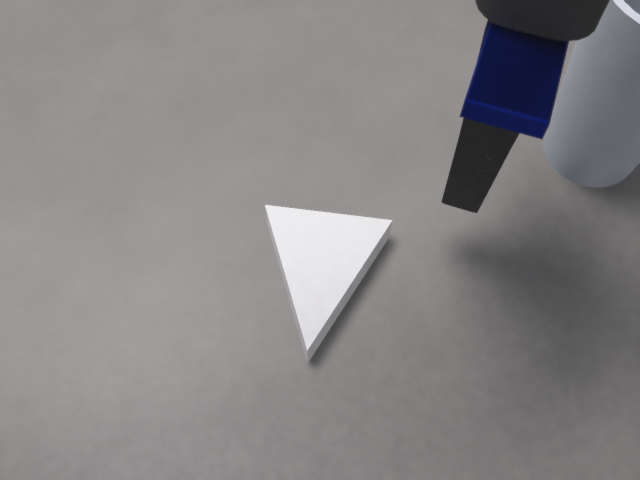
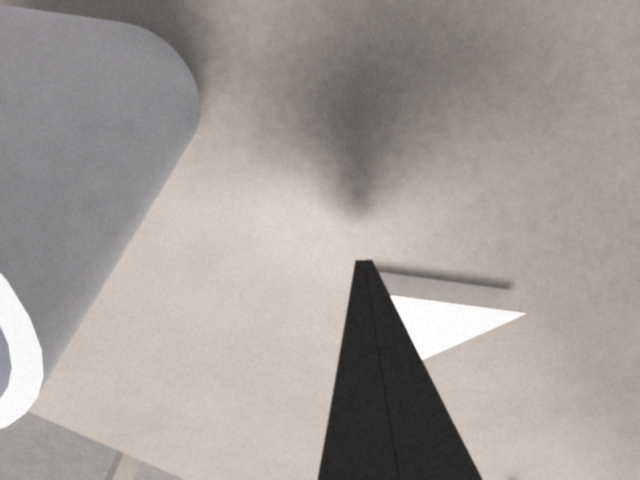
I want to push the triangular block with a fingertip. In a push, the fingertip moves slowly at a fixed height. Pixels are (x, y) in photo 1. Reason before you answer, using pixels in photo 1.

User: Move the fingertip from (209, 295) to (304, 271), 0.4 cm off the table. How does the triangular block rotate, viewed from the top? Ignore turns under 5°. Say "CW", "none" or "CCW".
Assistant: Center of mass: (321, 263)
The line of the push goes through the center of mass.
That leaves almost no lever to turn it.
Answer: none
